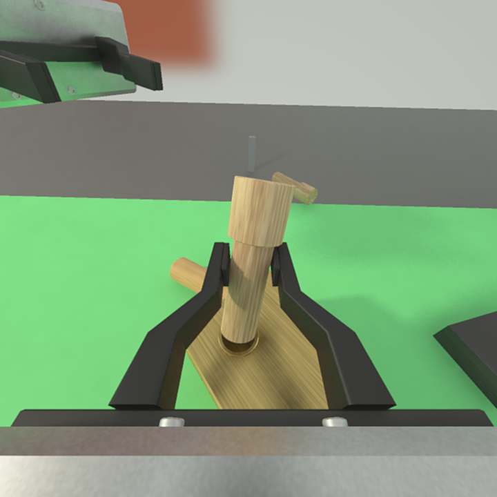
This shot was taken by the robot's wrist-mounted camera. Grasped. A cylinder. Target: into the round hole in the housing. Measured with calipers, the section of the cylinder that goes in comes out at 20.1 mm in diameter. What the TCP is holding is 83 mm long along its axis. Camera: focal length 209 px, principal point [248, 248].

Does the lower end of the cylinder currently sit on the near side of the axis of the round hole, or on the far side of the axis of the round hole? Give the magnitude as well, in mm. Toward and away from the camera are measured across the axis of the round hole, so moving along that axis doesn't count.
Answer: 0.0 mm
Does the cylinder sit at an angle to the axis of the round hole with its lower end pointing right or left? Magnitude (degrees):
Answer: left, 10°
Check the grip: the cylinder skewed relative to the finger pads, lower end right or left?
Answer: left
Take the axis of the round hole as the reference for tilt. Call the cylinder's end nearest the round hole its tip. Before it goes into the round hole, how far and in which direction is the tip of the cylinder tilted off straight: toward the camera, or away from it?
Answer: 25° toward the camera
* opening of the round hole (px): [238, 334]
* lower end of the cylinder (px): [238, 329]
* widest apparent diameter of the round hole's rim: 34 px
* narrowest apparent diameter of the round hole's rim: 33 px
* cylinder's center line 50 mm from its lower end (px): [252, 249]
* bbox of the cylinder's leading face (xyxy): [221, 318, 255, 343]
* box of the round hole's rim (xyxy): [221, 318, 255, 352]
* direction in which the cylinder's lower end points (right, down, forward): [-0.16, 0.93, 0.33]
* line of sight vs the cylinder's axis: 49°
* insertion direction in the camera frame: [-0.02, 0.71, 0.71]
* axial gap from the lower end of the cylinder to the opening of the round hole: 6.6 mm
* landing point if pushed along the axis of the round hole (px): [238, 334]
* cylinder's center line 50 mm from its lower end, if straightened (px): [236, 276]
